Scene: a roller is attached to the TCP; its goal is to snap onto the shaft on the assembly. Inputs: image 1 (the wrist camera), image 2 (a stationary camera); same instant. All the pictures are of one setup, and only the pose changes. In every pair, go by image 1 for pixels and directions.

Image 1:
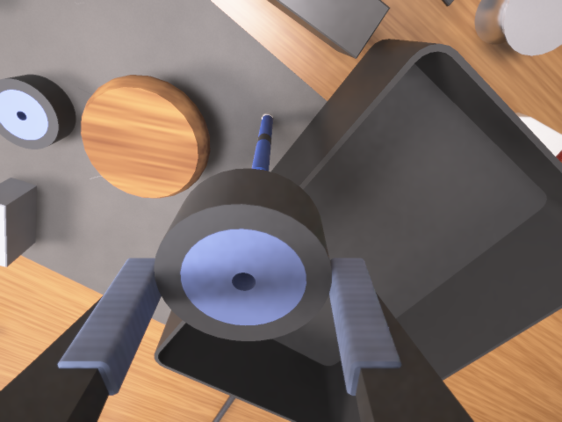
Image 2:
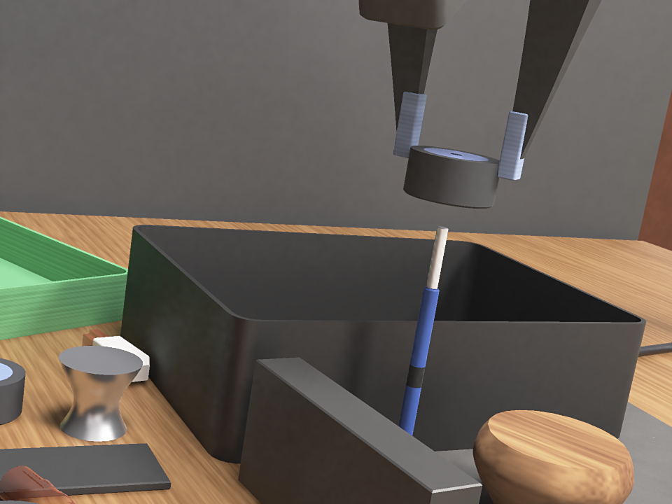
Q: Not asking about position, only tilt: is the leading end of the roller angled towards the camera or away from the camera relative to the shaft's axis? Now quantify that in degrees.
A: 0°
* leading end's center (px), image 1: [250, 234]

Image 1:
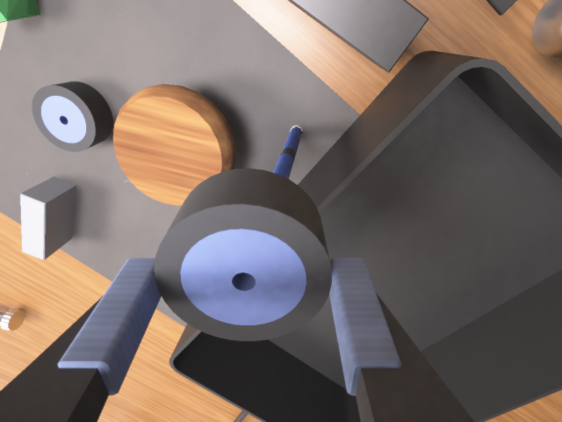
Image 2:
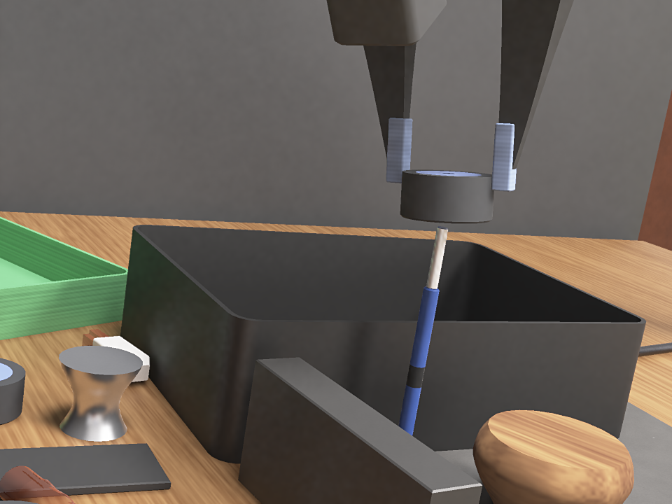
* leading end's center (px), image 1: [250, 234]

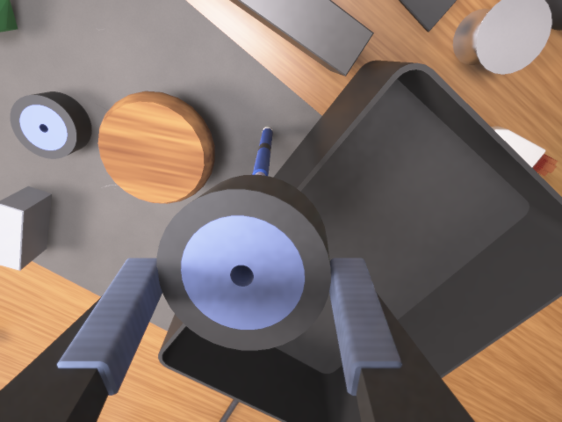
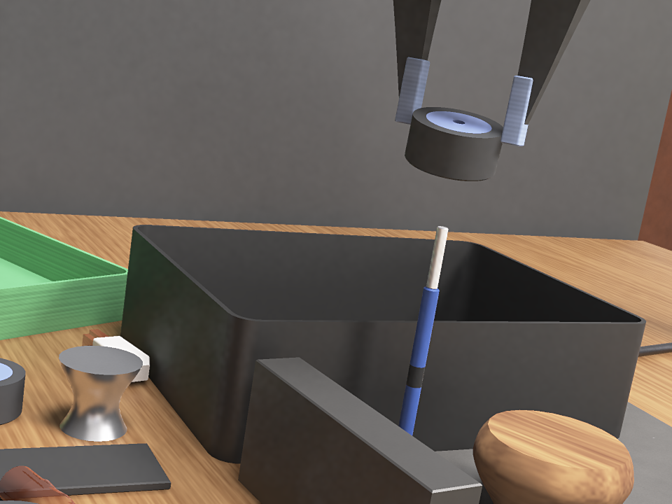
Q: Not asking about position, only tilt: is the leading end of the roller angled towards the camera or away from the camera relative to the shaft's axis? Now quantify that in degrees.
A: away, 9°
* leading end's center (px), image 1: [256, 243]

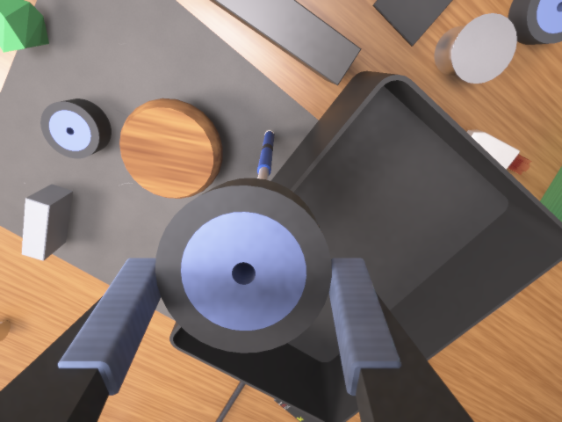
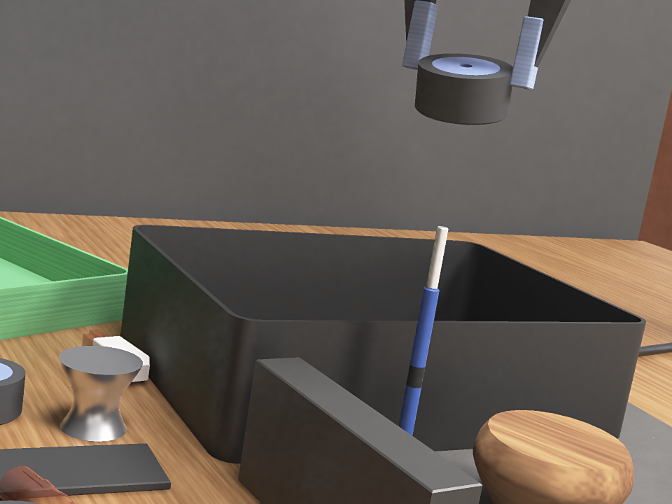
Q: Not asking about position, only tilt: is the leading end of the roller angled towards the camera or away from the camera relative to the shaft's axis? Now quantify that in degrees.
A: away, 14°
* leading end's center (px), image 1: [251, 247]

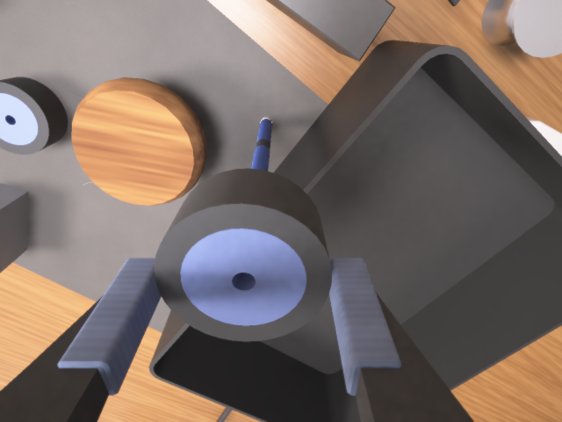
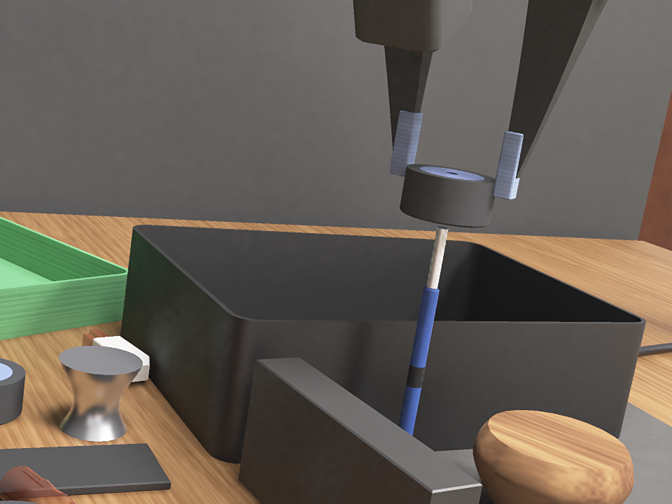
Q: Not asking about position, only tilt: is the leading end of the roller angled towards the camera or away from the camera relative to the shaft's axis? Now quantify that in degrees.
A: 0°
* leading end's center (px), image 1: [250, 234]
